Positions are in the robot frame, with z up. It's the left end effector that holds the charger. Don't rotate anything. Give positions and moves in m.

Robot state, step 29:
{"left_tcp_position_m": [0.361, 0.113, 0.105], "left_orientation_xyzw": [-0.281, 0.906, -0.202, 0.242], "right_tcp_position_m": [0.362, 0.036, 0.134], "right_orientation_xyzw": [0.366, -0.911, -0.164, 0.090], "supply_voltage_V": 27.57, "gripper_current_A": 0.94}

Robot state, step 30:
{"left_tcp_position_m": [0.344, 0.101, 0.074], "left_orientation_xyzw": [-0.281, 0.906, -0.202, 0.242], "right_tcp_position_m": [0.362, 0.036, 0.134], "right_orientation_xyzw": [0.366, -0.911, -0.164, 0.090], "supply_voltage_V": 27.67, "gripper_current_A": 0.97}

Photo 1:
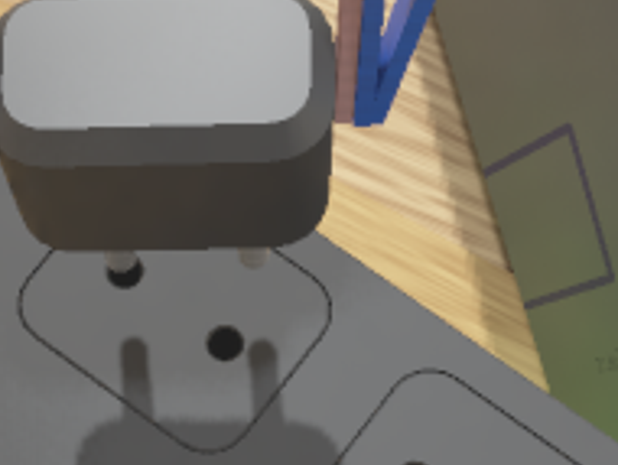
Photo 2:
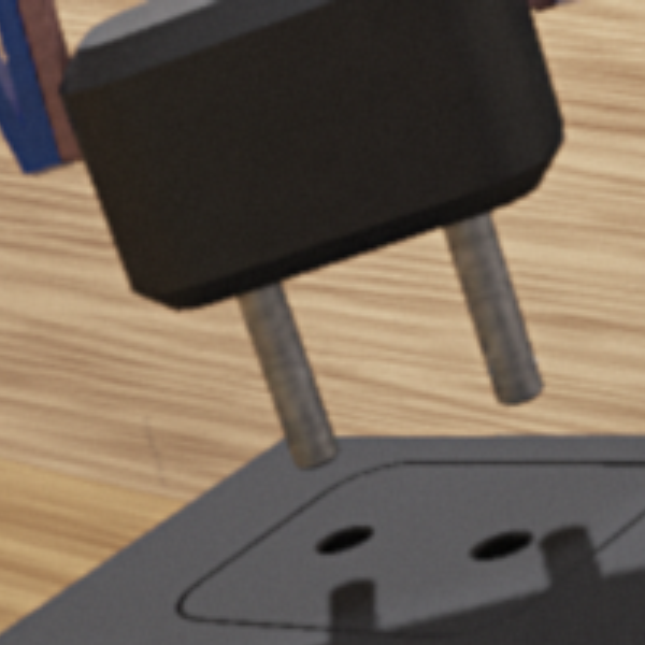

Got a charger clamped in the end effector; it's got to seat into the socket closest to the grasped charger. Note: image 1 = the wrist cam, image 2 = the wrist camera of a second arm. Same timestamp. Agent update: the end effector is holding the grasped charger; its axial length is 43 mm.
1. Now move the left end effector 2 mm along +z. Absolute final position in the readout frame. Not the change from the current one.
[0.344, 0.101, 0.076]
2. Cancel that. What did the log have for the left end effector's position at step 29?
[0.361, 0.113, 0.105]
